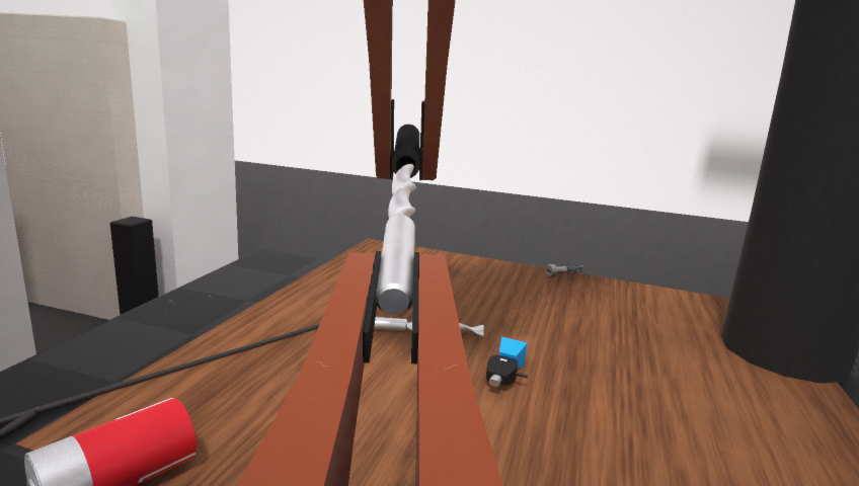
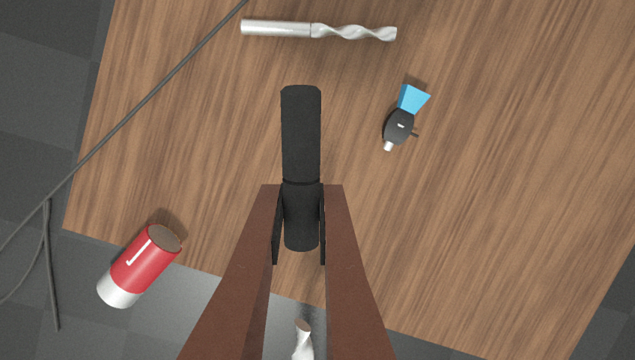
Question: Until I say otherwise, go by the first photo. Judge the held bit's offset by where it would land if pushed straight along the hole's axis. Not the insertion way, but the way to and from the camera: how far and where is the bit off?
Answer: 6.9 mm too close to the camera
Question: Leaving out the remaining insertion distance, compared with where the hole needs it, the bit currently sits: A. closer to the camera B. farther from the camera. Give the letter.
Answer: A
